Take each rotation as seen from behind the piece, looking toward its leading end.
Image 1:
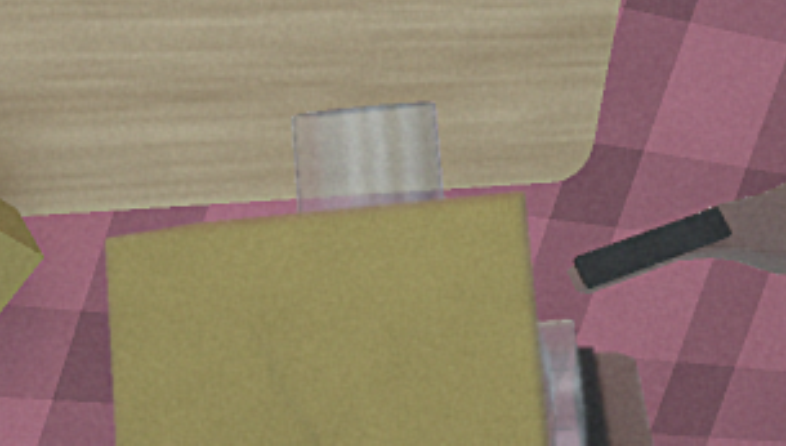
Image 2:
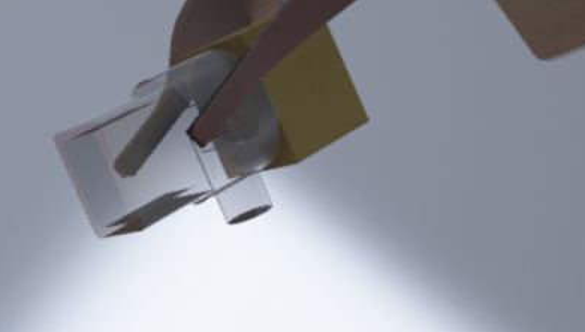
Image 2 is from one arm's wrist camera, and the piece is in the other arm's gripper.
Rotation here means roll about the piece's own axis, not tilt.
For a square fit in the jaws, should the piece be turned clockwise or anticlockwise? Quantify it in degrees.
clockwise, 5°
